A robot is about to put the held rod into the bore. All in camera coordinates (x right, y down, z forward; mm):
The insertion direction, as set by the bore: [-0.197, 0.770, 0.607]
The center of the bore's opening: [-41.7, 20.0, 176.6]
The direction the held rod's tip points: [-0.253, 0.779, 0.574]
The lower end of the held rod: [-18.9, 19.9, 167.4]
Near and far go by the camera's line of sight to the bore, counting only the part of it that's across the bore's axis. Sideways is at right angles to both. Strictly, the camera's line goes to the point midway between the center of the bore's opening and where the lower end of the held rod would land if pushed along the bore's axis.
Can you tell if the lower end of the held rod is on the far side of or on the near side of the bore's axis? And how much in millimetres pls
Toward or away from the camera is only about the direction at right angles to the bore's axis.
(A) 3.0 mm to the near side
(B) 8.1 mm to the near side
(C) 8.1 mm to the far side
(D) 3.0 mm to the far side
B
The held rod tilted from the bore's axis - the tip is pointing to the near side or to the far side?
Near side
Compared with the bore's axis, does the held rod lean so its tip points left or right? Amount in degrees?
3° left
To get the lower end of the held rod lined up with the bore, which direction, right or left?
Left
